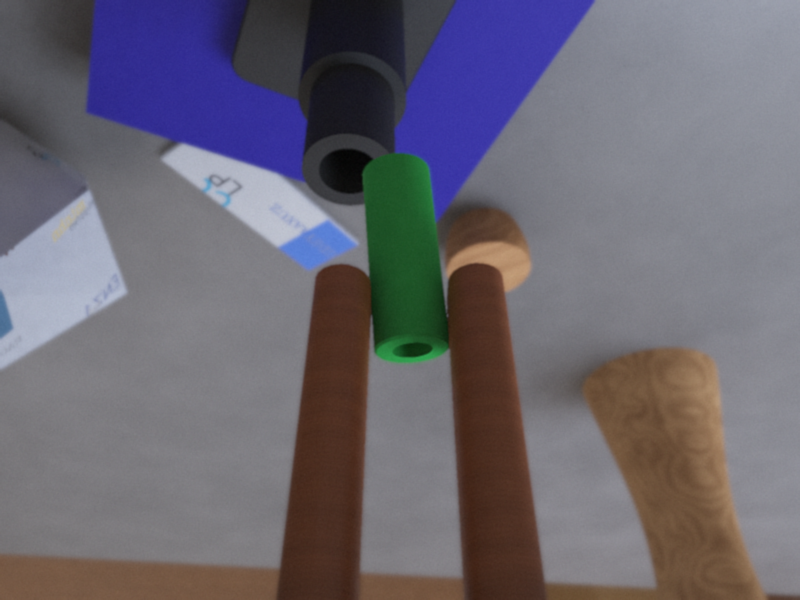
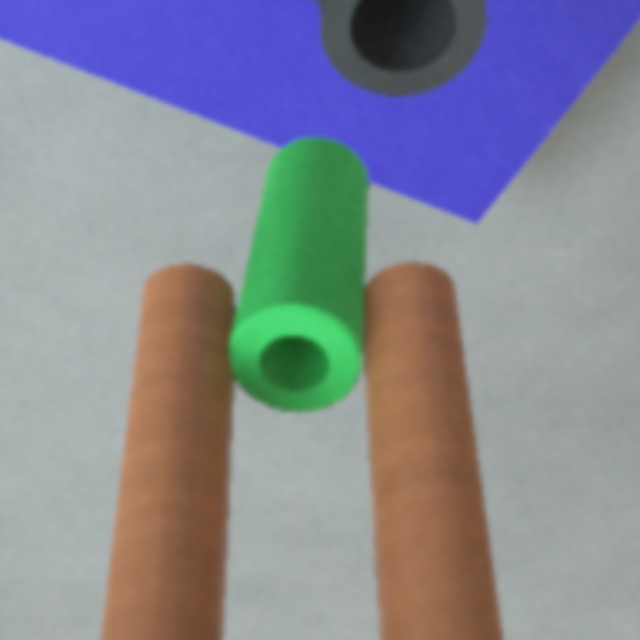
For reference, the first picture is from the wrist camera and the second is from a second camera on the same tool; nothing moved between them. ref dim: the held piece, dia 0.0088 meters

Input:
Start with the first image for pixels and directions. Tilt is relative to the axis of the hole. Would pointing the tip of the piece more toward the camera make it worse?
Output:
Yes
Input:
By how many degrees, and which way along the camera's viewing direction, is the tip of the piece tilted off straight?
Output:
11° toward the camera
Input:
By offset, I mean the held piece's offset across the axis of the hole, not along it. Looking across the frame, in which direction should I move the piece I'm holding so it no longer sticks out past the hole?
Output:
To the left.
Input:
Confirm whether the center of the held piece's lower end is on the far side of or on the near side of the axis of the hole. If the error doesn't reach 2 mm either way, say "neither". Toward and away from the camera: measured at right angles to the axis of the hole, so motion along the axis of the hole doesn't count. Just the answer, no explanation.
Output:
near side
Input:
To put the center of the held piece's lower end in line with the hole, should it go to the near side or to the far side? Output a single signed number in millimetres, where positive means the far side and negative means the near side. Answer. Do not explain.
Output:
9
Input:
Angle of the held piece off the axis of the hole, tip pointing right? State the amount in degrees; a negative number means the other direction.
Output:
-4
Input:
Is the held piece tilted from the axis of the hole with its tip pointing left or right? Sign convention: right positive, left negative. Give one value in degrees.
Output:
-4
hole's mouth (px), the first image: (348, 172)
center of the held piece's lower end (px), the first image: (396, 174)
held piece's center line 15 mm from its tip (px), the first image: (405, 275)
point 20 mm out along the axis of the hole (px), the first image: (343, 273)
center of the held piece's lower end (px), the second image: (317, 184)
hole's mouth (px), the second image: (402, 26)
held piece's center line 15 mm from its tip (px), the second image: (304, 282)
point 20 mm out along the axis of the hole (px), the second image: (418, 175)
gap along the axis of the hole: 10 mm
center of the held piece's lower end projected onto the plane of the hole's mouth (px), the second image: (317, 111)
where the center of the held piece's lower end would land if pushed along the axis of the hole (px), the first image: (395, 124)
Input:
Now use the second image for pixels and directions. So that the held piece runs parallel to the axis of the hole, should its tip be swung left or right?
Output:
left
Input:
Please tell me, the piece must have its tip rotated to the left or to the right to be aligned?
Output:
To the left.
